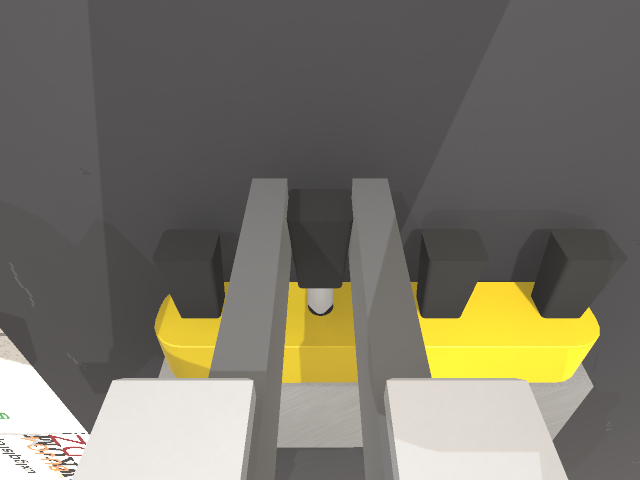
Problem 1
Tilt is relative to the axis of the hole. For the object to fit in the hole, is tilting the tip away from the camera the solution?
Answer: No
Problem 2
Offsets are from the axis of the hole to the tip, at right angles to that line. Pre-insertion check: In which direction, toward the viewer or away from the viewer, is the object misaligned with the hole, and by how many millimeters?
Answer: Toward the viewer, 1 mm
